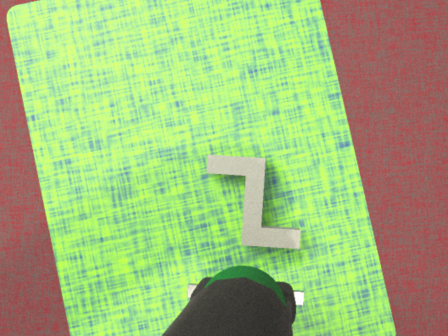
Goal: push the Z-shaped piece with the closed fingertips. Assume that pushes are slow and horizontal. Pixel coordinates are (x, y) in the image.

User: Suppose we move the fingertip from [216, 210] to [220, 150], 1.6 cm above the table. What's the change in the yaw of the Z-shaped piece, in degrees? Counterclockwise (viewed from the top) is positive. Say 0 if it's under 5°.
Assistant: -14
